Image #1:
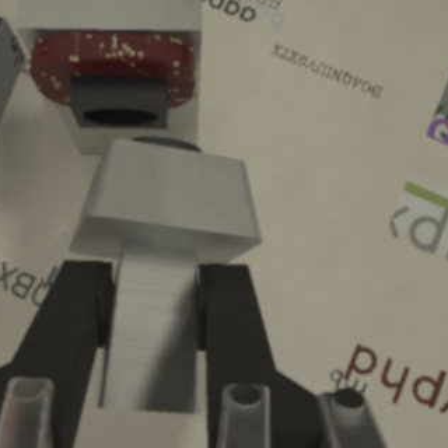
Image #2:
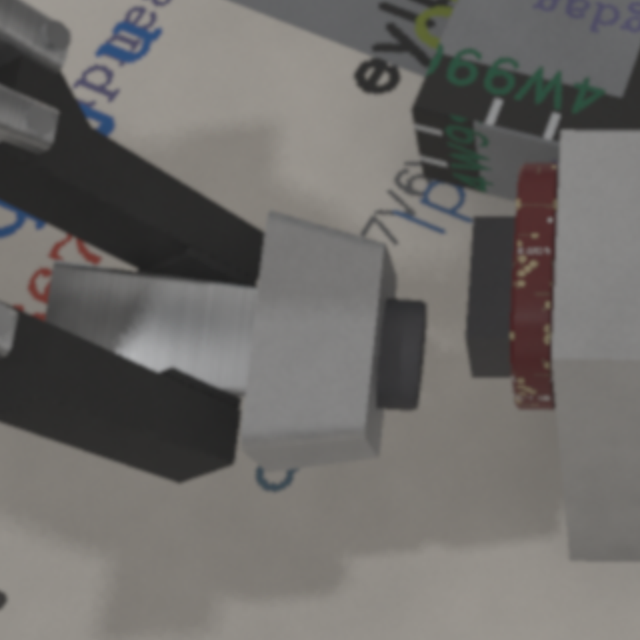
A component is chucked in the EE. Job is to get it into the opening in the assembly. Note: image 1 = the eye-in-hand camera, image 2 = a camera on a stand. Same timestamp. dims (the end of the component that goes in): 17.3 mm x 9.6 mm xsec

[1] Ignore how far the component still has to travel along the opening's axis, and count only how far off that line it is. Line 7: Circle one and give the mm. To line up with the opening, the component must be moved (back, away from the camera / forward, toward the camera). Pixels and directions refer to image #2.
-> Back, away from the camera, 5.7 mm

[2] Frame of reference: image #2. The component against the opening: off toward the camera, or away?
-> toward the camera

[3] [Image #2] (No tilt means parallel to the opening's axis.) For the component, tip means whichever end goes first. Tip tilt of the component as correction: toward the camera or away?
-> As correction, the tip should be tilted 2° toward the camera.

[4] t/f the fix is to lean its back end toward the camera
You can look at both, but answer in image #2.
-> false

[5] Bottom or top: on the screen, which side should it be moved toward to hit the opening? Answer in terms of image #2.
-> top

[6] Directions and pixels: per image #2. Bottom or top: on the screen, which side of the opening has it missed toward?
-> bottom

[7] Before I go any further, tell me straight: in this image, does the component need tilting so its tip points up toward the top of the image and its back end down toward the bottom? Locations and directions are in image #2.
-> Yes
